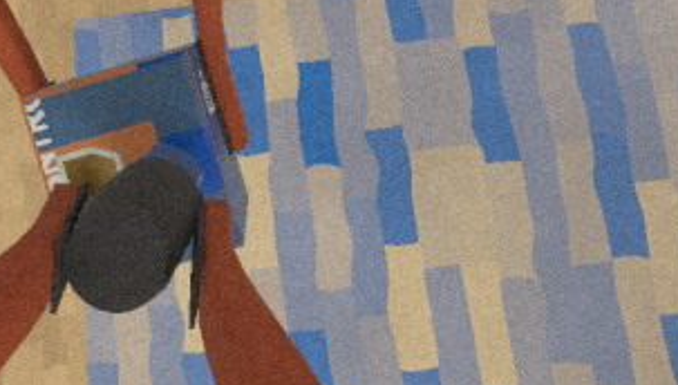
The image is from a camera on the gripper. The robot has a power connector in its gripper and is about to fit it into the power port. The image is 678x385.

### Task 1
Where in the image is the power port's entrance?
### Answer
(97, 190)

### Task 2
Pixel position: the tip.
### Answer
(171, 185)

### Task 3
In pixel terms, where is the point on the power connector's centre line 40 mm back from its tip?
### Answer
(117, 255)

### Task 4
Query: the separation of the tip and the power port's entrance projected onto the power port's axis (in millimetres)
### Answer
6 mm

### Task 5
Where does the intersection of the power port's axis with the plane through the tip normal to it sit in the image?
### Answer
(90, 197)

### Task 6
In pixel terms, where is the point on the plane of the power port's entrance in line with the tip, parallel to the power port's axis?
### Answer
(175, 178)

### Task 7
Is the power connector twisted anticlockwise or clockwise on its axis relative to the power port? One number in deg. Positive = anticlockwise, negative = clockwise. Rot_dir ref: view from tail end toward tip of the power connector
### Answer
-35

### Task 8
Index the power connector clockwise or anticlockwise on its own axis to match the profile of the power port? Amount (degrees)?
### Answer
Anticlockwise, 35 deg

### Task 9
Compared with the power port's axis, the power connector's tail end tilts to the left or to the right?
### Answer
Left

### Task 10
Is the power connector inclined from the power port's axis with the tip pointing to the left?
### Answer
No

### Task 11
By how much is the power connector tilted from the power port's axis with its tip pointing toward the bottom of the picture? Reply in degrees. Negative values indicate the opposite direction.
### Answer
-1

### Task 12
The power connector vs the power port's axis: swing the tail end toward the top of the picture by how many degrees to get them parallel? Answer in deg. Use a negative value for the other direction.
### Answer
1

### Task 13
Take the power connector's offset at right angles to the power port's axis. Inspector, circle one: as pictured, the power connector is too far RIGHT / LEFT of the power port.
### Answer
Right

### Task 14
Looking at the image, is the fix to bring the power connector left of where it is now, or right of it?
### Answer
The fix is to bring it left.

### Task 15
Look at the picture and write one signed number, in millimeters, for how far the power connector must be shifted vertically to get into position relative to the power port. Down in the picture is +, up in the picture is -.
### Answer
+2 mm

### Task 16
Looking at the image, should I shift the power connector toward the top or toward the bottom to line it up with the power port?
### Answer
Shift it toward the bottom of the image.
